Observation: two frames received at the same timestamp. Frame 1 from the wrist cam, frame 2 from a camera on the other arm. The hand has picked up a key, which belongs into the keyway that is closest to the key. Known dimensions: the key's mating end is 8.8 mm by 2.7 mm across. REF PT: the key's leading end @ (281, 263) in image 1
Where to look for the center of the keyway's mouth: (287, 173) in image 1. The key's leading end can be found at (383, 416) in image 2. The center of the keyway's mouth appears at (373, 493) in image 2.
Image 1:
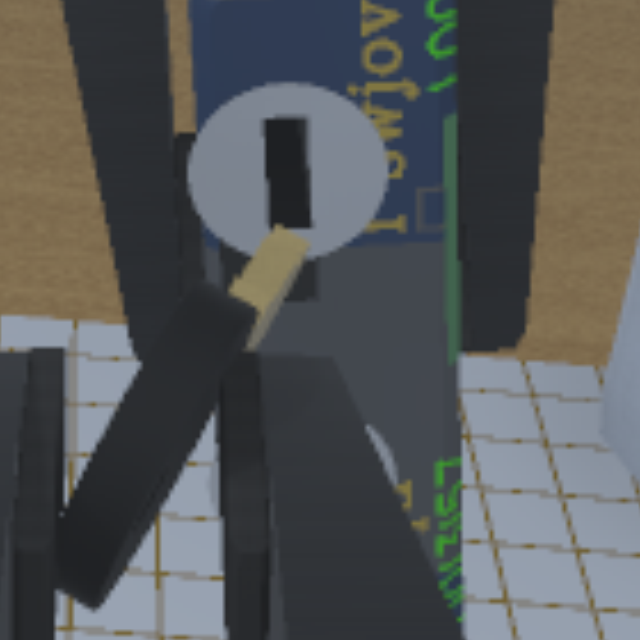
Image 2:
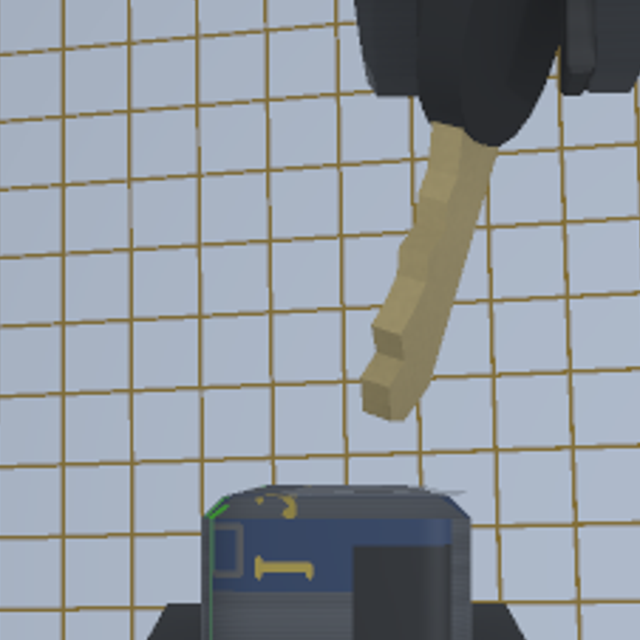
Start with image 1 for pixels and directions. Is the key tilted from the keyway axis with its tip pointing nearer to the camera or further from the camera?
Further
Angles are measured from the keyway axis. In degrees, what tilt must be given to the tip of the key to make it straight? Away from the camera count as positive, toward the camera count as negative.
-12.7°
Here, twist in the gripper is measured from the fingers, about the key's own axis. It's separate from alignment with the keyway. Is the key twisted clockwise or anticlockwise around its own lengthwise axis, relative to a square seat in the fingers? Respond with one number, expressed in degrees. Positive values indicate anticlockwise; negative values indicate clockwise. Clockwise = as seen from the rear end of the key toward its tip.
-23.8
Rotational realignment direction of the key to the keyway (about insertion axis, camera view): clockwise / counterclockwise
counterclockwise
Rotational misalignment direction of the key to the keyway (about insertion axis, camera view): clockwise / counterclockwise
clockwise
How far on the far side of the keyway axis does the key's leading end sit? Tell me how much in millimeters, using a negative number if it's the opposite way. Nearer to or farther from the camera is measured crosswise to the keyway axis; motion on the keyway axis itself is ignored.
3.9
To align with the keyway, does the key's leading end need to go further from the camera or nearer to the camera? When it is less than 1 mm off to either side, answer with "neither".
Nearer
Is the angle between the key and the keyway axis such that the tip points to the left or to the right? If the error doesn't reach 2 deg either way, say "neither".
Right
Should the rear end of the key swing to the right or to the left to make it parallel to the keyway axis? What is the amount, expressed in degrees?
14.9 deg right
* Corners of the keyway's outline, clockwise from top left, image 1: (263, 118), (307, 115), (312, 227), (268, 230)
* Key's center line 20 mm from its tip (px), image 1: (209, 362)
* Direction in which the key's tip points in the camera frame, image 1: [0.29, -0.20, 0.94]
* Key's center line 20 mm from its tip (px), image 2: (451, 182)
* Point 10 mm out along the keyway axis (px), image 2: (373, 369)
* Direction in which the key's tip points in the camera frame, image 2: [-0.27, 0.95, 0.17]
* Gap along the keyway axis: 6.4 mm
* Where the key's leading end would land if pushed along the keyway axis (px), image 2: (383, 492)
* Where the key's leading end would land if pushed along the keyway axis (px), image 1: (277, 220)
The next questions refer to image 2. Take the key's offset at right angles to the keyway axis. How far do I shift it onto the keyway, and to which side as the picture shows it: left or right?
0.8 mm to the left
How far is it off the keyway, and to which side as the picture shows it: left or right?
0.8 mm to the right
